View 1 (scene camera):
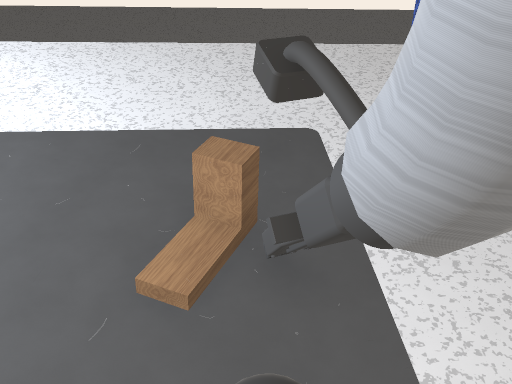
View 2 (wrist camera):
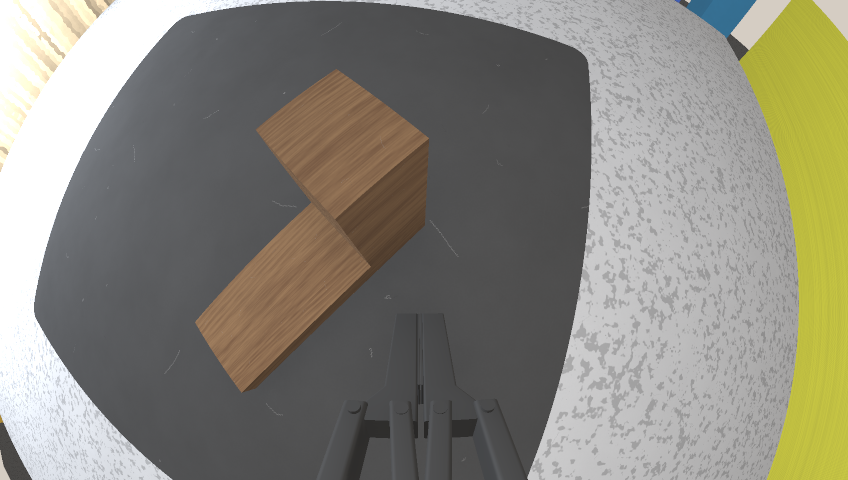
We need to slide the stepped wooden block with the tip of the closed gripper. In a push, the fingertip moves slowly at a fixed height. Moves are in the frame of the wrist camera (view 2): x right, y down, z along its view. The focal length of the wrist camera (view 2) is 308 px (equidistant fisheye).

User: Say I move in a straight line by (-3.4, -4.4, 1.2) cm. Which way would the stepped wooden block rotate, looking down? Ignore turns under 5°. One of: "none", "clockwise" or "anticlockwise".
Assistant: anticlockwise

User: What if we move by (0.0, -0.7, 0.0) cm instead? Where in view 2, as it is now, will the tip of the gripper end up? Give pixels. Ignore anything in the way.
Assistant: (419, 309)
